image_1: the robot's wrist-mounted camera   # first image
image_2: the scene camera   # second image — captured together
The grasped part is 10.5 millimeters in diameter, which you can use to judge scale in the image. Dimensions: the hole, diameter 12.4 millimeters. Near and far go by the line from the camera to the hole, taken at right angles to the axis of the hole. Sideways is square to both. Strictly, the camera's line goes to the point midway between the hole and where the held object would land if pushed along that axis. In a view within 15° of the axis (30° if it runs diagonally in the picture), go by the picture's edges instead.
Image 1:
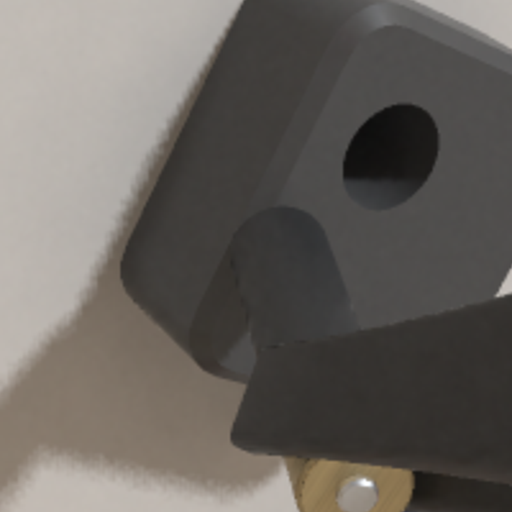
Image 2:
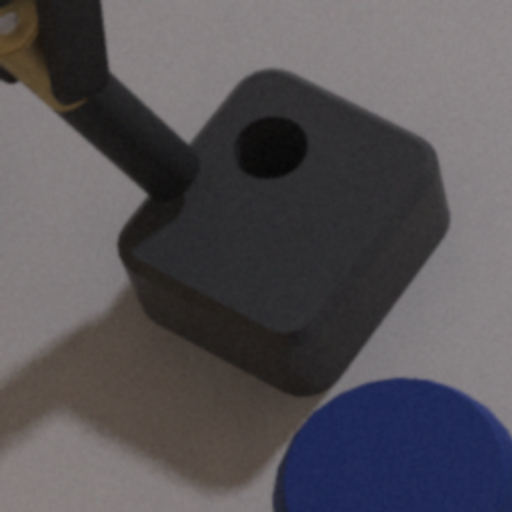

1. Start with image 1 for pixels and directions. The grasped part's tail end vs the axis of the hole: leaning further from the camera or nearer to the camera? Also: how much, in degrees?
nearer, 16°
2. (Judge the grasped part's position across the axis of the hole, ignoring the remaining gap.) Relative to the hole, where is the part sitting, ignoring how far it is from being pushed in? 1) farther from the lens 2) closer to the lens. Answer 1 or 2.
2
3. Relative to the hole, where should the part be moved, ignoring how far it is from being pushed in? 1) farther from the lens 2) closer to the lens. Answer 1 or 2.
1
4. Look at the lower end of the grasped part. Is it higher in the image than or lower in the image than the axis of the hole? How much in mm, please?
lower, 15 mm
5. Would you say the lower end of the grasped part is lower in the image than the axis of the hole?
yes
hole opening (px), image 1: (391, 157)
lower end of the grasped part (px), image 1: (278, 249)
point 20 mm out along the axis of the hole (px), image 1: (501, 234)
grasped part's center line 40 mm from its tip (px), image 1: (347, 464)
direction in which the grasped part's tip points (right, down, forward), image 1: [-0.12, -0.54, 0.83]
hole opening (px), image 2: (270, 147)
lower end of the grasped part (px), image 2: (173, 174)
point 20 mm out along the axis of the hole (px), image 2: (248, 78)
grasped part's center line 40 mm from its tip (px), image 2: (27, 41)
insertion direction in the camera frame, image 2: [0.03, 0.47, 0.88]
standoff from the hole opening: 2 mm
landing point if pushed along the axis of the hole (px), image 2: (176, 180)
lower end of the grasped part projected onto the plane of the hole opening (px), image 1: (269, 241)
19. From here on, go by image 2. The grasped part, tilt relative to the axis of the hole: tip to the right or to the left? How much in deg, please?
right, 20°
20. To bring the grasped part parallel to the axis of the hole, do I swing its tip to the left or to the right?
left
